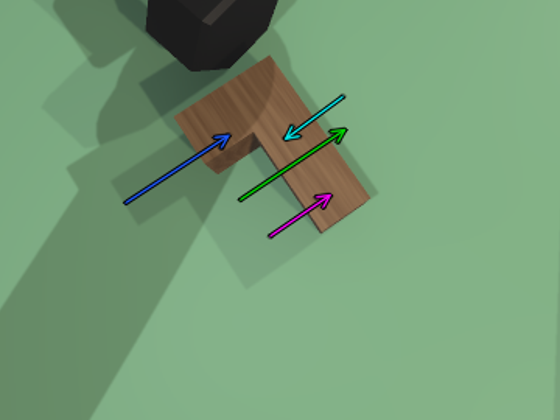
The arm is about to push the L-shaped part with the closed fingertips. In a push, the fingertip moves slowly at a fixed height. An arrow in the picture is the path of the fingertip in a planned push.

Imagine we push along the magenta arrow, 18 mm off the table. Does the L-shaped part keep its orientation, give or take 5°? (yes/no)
no
